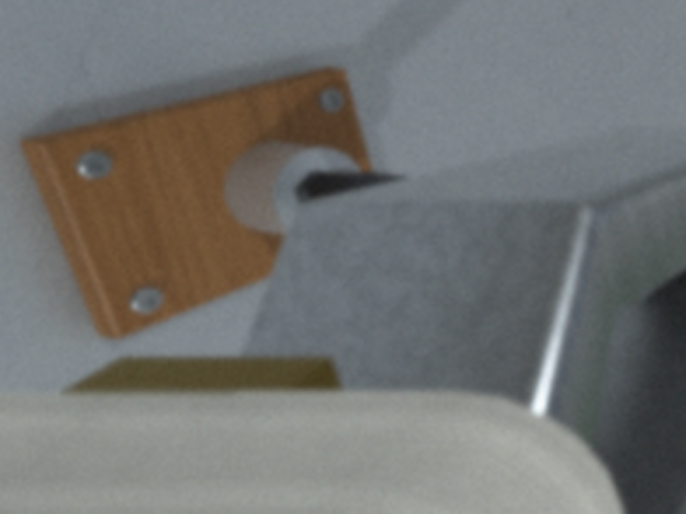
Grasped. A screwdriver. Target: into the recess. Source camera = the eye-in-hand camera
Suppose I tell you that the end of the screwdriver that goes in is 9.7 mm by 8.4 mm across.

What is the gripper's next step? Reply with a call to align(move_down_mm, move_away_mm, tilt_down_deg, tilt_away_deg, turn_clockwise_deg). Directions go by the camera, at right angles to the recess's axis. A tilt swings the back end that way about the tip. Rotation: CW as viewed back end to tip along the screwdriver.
align(0.7, 3.0, 0, 2, 15)

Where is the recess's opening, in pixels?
x=320, y=193

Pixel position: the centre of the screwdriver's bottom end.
x=330, y=191

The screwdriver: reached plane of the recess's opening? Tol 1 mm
no

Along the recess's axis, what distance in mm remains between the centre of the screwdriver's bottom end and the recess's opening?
6.2 mm

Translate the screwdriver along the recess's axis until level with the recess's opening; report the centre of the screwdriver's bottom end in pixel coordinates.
x=306, y=187
